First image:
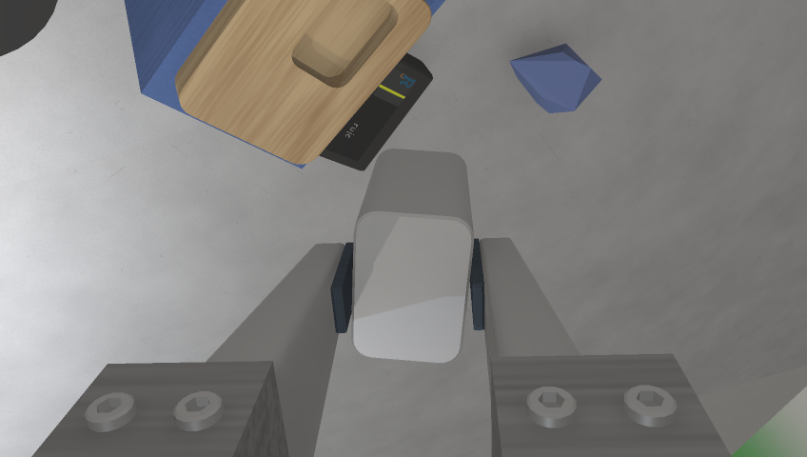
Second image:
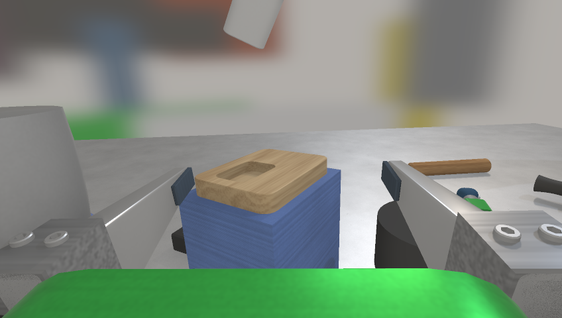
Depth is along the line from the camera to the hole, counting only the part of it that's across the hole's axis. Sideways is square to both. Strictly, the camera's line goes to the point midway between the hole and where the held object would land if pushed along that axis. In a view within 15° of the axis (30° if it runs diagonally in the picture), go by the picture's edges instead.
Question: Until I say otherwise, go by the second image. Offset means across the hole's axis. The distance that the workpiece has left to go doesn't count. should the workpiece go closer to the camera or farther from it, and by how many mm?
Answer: closer to the camera, 6.0 mm
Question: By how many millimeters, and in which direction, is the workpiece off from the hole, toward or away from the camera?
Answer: 6.0 mm away from the camera
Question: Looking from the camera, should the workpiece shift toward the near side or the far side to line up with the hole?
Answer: Near side
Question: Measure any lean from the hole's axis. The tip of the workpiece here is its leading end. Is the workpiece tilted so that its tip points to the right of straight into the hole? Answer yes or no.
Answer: no
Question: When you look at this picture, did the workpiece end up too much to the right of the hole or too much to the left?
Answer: right
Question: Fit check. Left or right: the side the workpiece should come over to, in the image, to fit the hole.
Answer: Left
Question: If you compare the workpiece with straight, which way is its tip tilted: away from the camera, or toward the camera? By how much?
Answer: Away from the camera, 23 degrees
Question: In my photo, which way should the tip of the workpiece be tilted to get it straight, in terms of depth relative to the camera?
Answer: Toward the camera
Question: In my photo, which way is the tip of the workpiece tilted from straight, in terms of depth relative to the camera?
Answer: Away from the camera
